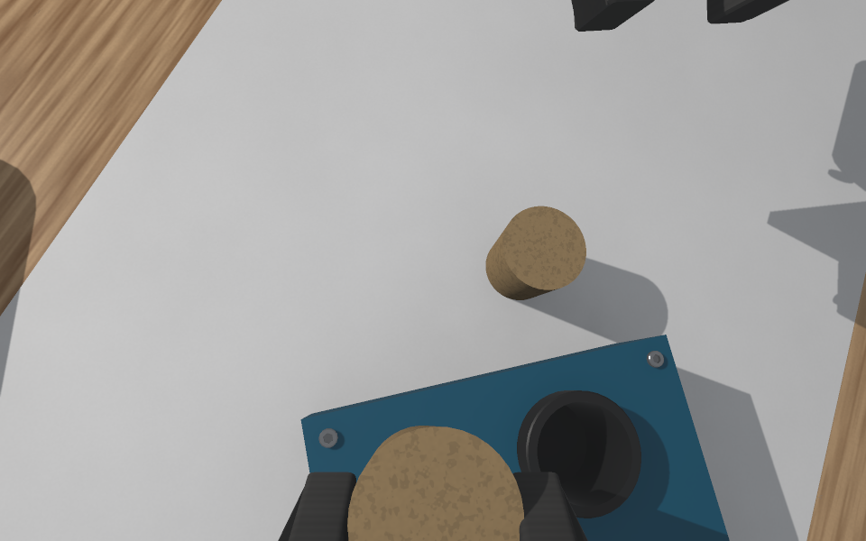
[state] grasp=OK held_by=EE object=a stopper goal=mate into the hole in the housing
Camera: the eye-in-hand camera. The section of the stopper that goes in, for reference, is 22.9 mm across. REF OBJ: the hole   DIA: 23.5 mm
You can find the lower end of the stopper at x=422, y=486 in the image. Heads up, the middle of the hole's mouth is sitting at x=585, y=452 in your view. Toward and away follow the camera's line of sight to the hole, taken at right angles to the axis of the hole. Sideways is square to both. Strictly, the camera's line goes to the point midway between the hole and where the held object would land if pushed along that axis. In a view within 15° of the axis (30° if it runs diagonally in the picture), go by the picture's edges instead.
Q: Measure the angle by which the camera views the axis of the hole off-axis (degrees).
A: 25 deg

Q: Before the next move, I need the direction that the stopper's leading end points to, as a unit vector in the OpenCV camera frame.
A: [-0.10, 0.23, 0.97]

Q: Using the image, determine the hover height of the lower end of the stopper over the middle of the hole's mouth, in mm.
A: 20.9 mm

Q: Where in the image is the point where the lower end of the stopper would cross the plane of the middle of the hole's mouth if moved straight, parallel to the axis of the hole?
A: x=411, y=469

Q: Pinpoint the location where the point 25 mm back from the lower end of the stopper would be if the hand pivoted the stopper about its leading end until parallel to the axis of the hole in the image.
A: x=444, y=519

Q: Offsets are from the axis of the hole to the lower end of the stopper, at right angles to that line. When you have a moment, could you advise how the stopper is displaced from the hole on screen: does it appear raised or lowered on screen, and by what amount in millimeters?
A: Lowered, 20.6 mm

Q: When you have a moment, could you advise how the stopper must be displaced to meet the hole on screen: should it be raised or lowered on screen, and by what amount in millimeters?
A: Raised, 20.6 mm

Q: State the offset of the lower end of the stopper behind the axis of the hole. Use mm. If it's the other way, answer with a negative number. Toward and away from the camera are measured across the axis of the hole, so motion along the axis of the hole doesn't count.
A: -35.6

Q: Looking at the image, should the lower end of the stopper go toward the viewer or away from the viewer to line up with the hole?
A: away

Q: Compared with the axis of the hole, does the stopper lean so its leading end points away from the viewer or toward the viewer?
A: away

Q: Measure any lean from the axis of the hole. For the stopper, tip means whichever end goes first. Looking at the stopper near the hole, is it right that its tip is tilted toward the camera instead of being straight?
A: No

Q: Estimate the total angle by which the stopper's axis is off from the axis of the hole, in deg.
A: 2 deg
